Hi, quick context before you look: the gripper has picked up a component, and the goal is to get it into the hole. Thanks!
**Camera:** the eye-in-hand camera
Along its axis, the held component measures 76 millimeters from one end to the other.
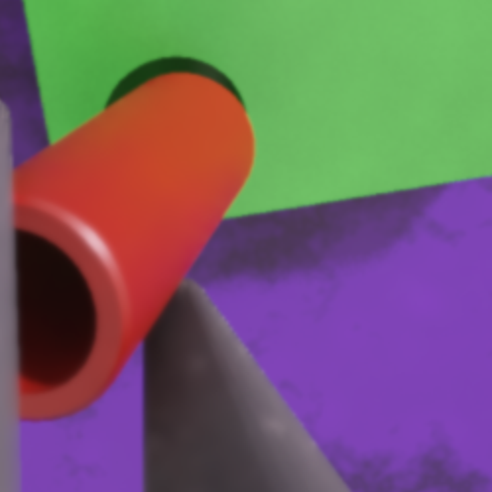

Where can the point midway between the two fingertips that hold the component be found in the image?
(77, 215)

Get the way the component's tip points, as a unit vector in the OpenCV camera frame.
[0.32, -0.13, 0.94]

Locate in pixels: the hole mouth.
(174, 127)

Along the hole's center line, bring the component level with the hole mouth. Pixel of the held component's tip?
(179, 132)

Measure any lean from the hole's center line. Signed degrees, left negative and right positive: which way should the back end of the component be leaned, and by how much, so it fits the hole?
+17°

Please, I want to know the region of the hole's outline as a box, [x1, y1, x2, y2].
[101, 56, 247, 196]

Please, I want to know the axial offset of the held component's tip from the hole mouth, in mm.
6.7

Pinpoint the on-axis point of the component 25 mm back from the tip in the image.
(144, 182)

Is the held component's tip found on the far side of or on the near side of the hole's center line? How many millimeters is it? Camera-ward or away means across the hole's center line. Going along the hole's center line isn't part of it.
1.1 mm to the far side

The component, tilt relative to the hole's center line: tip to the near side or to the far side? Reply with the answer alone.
Far side

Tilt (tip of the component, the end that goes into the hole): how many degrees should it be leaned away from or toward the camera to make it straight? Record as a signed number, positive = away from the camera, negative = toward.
-11°
